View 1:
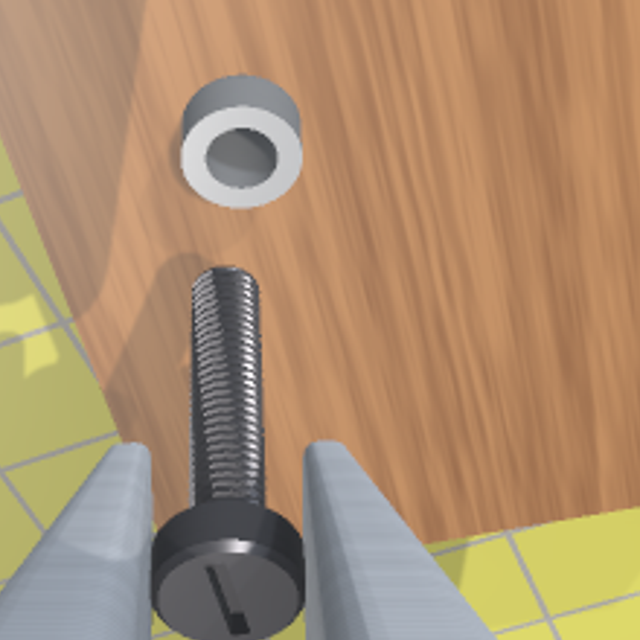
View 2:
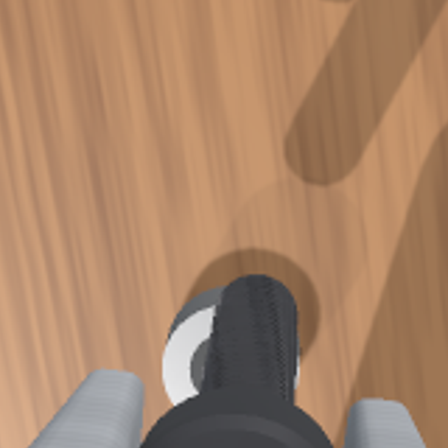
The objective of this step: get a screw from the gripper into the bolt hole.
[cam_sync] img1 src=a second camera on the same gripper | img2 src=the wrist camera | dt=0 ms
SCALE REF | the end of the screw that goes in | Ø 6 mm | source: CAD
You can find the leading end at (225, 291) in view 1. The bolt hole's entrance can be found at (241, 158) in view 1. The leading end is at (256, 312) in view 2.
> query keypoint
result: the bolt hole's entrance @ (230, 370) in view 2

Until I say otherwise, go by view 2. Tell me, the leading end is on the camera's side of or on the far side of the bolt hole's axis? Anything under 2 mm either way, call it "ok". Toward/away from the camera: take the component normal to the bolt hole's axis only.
Camera's side

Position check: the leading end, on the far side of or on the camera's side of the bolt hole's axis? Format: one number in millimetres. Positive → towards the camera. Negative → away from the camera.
8

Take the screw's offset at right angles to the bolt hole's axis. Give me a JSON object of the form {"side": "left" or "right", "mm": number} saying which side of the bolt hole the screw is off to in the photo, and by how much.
{"side": "right", "mm": 1}
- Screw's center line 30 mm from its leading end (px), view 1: (227, 544)
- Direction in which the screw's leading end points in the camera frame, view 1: [0.00, -0.70, 0.71]
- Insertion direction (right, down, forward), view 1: [0.00, -0.70, 0.71]
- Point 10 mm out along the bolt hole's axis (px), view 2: (223, 417)
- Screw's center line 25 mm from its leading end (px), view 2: (241, 444)
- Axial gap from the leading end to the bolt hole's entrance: 9 mm
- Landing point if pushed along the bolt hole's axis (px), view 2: (260, 277)
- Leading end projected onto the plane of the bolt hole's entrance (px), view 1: (225, 229)
